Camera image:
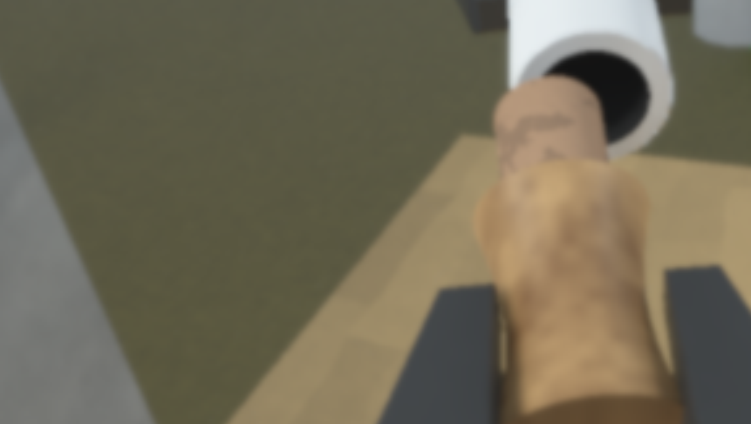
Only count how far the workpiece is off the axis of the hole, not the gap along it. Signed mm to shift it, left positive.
-5.9 mm

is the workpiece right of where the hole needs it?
no

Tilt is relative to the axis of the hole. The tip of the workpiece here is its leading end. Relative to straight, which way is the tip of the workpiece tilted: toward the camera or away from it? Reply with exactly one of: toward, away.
toward

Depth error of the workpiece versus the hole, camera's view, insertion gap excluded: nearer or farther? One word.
nearer

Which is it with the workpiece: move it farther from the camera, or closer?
Move it farther from the camera, 0.9 mm.

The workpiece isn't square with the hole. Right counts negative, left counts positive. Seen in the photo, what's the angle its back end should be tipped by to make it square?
3°
